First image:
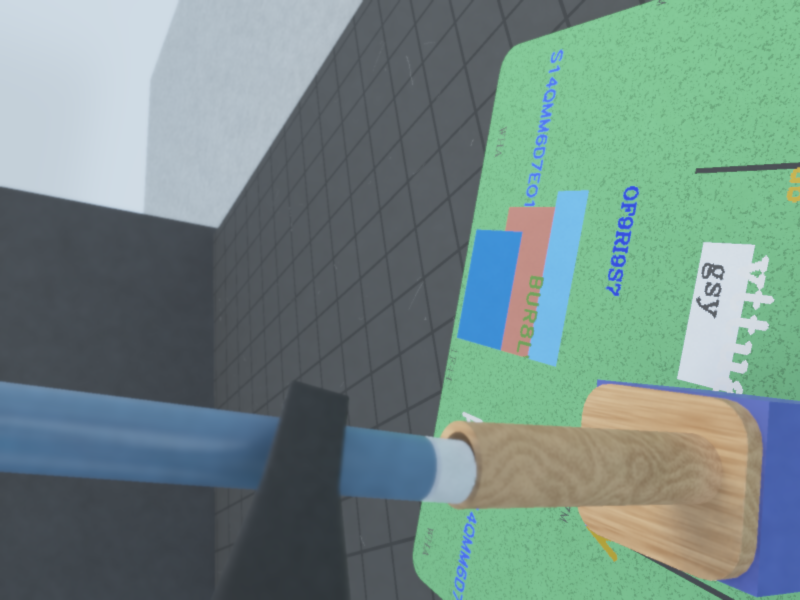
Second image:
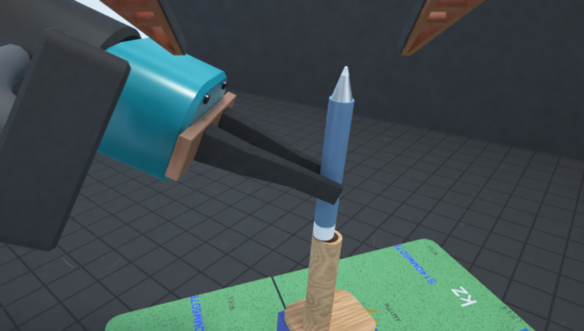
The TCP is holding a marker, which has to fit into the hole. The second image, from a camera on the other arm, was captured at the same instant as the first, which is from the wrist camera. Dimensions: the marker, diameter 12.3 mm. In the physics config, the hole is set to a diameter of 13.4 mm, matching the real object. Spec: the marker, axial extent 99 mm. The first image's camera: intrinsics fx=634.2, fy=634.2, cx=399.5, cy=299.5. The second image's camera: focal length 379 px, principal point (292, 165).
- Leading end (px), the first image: (460, 472)
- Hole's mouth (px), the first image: (457, 464)
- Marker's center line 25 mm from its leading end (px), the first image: (350, 461)
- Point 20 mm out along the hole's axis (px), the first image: (369, 462)
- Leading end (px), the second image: (323, 235)
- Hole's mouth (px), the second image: (327, 236)
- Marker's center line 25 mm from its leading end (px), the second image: (327, 199)
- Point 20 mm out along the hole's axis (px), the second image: (330, 206)
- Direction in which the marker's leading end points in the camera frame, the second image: [-0.07, 0.88, 0.47]
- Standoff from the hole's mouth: 0.6 mm
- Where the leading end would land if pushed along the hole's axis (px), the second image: (322, 236)
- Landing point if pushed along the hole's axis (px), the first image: (463, 472)

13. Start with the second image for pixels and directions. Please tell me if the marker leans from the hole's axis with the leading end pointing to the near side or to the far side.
Far side

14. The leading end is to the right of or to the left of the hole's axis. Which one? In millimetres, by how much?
Left, 2.6 mm

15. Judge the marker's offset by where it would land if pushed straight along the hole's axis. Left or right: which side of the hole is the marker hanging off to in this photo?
left

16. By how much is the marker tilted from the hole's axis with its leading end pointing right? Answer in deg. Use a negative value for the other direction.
-1

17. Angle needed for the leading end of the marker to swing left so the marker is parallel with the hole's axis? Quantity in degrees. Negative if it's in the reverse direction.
-1

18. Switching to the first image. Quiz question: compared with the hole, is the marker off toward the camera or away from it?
Toward it

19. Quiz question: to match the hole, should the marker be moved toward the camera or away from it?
Away from it
